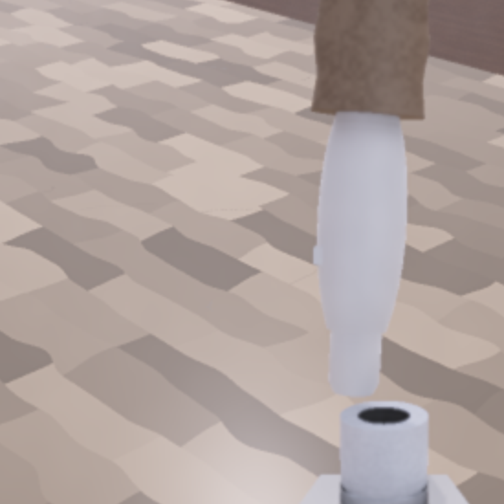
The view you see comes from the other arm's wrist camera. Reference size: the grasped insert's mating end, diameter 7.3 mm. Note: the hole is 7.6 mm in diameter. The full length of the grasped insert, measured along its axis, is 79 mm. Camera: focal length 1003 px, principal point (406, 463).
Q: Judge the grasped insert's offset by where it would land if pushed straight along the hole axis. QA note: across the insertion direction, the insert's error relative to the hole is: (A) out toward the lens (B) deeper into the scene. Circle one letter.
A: B

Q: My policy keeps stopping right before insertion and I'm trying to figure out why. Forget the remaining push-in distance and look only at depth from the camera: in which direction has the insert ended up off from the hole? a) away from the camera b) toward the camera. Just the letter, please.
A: a

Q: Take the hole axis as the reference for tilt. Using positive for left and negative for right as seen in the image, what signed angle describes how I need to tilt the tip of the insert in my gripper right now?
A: -4°

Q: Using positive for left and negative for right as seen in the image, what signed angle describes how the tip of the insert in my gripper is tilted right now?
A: 4°

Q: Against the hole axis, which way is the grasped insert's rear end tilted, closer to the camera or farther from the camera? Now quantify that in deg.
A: farther, 7 degrees

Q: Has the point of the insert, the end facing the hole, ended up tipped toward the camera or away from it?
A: Toward the camera
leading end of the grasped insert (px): (353, 392)
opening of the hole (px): (384, 415)
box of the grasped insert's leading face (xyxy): [333, 388, 372, 396]
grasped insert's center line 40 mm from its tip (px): (368, 97)
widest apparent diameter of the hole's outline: 53 px
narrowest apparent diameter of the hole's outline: 18 px
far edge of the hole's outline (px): (383, 406)
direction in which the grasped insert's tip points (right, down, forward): [-0.07, 0.96, 0.27]
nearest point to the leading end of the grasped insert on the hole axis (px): (384, 399)
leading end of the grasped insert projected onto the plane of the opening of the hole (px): (353, 407)
